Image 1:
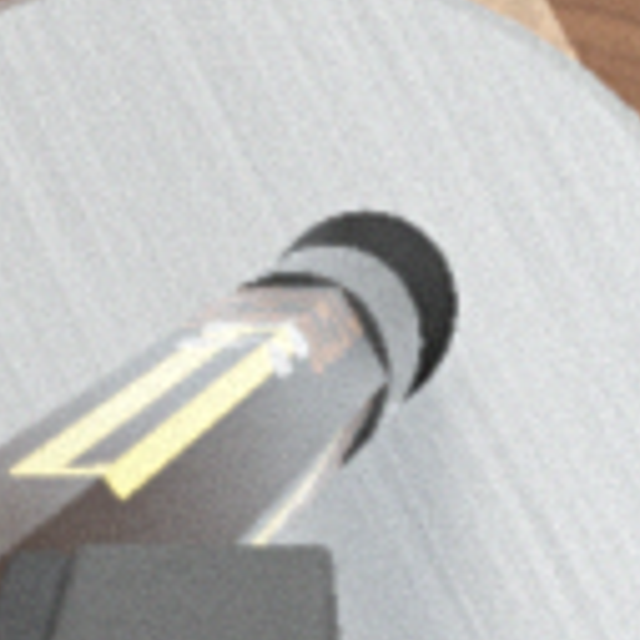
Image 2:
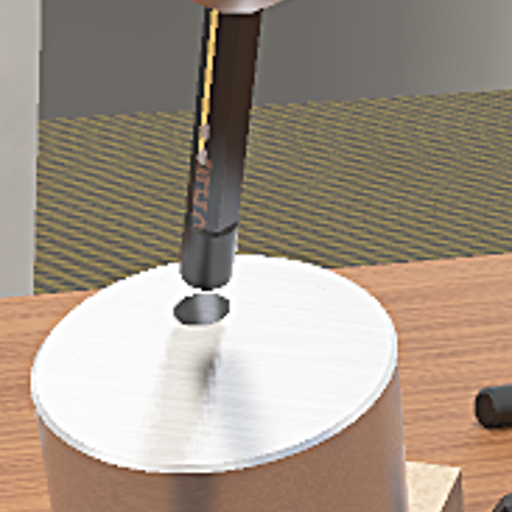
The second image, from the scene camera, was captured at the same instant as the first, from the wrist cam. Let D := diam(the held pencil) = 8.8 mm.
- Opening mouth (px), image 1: [358, 312]
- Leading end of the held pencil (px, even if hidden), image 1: [327, 342]
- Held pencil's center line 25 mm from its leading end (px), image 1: [247, 414]
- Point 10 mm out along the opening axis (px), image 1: [337, 272]
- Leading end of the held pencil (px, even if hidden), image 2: [205, 275]
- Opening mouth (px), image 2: [201, 309]
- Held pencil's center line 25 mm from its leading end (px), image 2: [217, 163]
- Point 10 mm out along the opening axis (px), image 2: [195, 258]
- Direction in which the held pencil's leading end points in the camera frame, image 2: [0.02, 0.58, 0.82]
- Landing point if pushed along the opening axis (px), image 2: [210, 316]
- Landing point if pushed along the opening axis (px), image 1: [346, 372]
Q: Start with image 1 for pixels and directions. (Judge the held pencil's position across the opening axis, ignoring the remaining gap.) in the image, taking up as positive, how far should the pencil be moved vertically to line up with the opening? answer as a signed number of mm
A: +2.8 mm
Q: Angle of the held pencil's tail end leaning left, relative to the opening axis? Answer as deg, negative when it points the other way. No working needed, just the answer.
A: 0.1
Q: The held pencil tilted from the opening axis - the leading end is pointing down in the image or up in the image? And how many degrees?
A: 15.8 deg up
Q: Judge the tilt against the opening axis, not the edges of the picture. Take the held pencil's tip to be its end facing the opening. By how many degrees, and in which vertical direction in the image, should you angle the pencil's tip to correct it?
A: 15.8° down
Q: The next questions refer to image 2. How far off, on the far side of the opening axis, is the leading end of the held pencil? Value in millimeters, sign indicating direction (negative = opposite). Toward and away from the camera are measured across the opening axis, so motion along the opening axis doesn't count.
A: -2.5
